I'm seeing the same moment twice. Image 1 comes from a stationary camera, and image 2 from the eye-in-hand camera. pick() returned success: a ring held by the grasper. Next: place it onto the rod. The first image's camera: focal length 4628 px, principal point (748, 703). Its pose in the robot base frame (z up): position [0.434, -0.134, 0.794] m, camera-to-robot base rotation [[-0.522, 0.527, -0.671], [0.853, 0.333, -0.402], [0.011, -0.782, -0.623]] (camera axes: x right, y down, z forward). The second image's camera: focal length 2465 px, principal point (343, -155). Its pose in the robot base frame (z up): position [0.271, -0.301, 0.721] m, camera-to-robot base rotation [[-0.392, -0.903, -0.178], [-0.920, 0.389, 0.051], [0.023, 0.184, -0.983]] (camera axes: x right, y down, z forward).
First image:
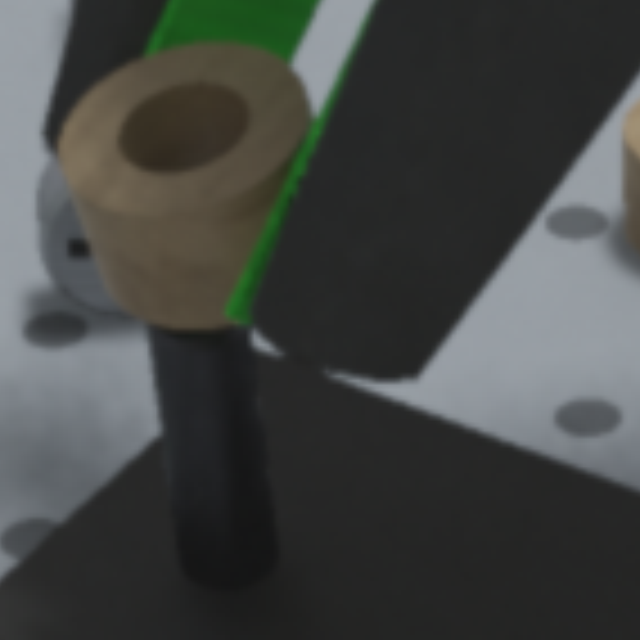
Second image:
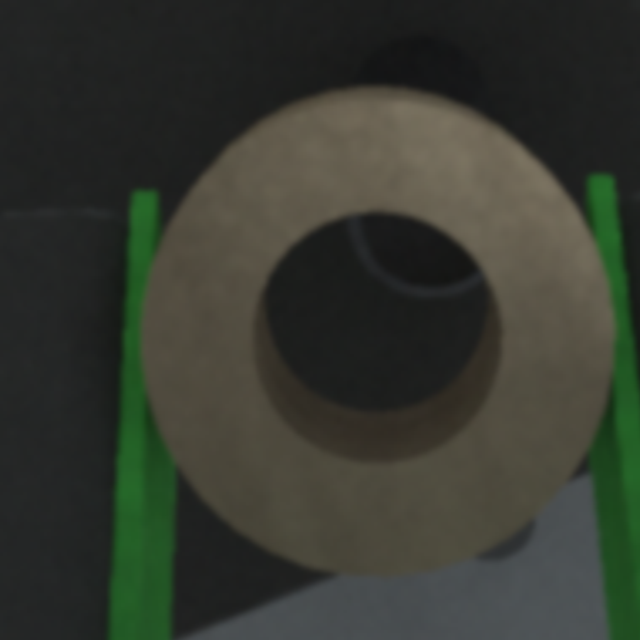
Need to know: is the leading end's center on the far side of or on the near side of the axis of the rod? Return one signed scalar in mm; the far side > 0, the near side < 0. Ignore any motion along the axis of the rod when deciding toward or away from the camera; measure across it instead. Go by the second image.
1
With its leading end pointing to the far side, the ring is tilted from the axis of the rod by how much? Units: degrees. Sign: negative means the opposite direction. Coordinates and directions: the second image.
10
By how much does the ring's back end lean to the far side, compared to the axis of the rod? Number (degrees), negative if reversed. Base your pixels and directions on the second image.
-10
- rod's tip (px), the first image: (197, 313)
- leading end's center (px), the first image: (223, 244)
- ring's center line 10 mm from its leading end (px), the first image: (183, 127)
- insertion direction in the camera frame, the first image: [0.03, 0.74, 0.67]
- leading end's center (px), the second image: (376, 299)
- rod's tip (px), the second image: (432, 219)
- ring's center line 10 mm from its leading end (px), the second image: (377, 337)
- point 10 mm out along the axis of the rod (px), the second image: (440, 293)
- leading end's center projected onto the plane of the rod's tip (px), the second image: (374, 252)
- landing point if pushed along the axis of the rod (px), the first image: (233, 322)
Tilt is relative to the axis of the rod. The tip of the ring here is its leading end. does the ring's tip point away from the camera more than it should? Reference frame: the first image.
yes
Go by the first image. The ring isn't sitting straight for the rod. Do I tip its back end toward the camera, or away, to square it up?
Away
